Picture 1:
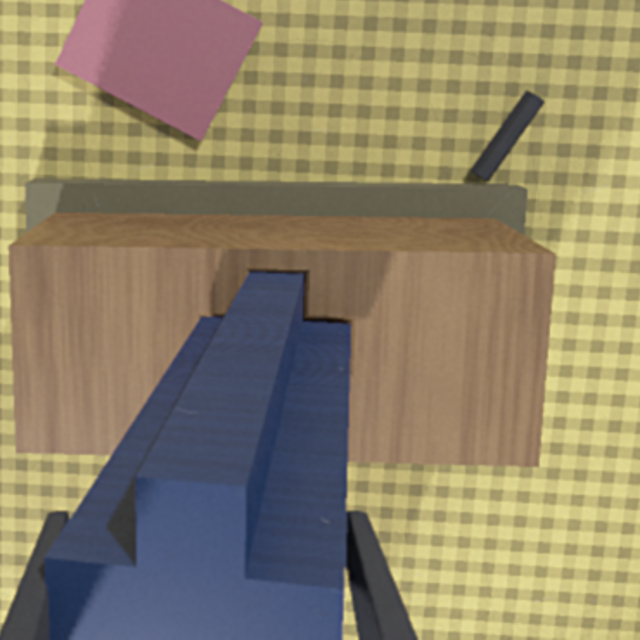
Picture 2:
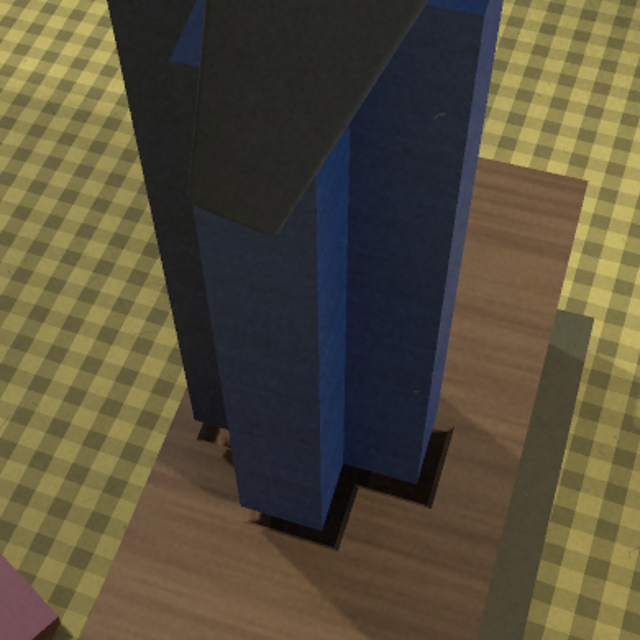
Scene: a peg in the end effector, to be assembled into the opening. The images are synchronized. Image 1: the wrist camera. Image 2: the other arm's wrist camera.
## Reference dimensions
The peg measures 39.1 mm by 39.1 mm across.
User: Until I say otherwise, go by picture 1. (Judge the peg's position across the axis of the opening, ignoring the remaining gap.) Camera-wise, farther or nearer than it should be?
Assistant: Nearer

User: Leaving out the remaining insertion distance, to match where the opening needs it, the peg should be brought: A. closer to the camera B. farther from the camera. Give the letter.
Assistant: B

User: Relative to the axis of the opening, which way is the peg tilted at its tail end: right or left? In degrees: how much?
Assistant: 7 degrees left
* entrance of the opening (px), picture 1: (276, 345)
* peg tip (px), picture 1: (274, 346)
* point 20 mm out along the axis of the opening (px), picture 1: (278, 370)
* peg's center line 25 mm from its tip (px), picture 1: (264, 379)
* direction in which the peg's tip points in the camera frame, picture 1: [0.17, -0.17, 0.97]
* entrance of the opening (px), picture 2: (324, 433)
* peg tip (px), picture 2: (314, 415)
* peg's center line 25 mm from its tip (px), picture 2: (313, 348)
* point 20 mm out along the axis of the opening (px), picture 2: (328, 370)
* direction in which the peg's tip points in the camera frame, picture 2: [0.12, 0.51, 0.85]
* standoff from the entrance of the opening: 0.0061 m
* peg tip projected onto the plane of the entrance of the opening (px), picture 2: (314, 433)
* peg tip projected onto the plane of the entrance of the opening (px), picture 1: (274, 339)
